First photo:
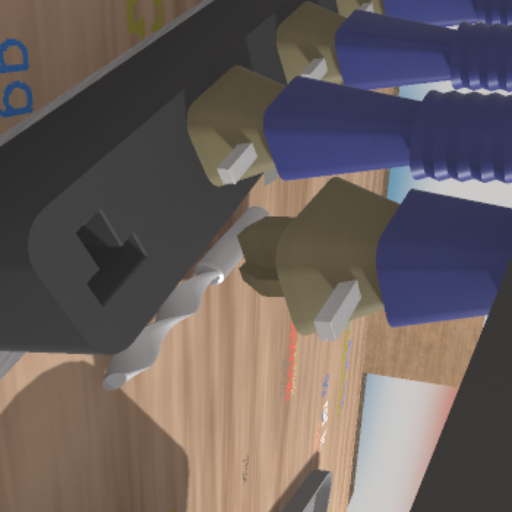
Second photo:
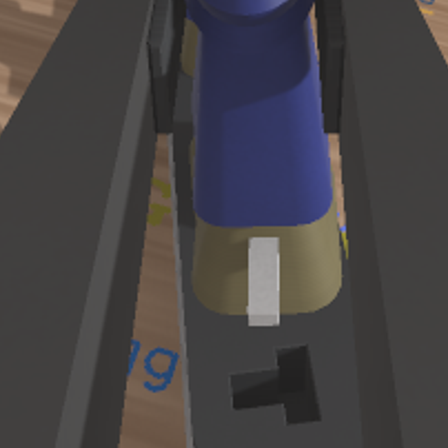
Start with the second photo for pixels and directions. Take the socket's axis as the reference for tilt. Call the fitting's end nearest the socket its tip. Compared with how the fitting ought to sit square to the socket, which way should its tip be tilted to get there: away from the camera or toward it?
Toward it
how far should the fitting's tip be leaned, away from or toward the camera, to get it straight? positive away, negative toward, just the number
-1.7°
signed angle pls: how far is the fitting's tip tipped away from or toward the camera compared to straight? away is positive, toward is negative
+1.7°
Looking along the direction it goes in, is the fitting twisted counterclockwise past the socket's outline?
No.
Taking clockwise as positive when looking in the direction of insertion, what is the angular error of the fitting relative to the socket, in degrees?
7.6°
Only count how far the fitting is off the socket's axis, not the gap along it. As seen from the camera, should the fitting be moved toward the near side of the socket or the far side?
near
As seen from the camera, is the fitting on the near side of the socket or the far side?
far
